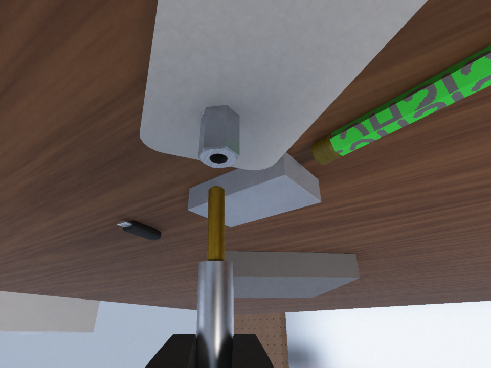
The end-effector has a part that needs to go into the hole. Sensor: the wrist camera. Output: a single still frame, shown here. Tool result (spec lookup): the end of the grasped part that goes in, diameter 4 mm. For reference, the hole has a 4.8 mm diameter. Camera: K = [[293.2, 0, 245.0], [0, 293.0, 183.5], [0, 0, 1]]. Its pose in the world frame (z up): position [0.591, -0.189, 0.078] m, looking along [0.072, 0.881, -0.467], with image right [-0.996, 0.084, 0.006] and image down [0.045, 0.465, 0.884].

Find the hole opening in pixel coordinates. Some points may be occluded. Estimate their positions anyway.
(218, 158)

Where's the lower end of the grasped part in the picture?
(216, 187)

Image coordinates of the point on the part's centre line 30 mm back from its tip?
(215, 320)

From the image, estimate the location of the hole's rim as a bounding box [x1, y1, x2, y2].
[209, 153, 227, 163]

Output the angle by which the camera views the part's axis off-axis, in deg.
71°

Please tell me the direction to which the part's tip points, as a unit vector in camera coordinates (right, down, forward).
[-0.03, -0.94, 0.34]

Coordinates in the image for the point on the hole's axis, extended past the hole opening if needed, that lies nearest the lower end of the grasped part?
(217, 187)

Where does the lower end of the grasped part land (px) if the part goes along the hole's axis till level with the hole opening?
(217, 158)

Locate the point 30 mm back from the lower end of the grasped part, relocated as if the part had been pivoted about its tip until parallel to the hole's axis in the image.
(210, 320)

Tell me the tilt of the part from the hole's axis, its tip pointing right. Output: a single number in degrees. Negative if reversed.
-2

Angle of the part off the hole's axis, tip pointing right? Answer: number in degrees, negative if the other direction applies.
-2

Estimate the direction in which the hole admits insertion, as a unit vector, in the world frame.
[0.00, 0.00, -1.00]

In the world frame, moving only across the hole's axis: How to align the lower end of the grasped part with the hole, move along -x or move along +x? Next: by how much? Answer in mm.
-x, 0.2 mm

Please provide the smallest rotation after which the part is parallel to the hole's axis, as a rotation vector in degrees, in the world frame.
[8, 0, 0]

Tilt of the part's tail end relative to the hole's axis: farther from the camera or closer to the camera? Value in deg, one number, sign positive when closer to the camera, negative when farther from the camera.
-8

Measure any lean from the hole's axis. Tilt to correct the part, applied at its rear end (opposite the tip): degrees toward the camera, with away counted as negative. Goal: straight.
8°
